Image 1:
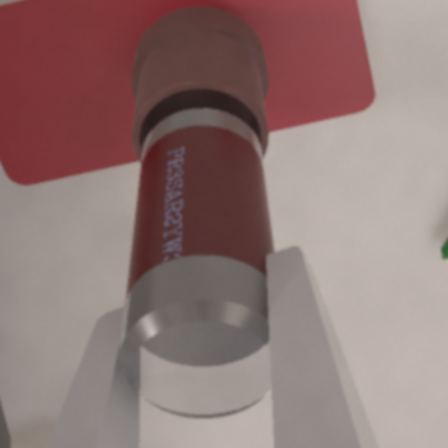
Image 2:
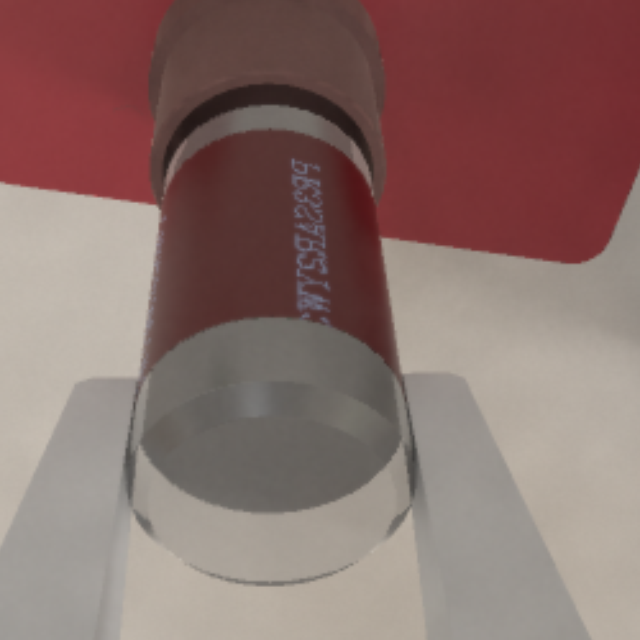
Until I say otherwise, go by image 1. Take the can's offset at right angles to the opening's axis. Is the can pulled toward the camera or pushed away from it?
pushed
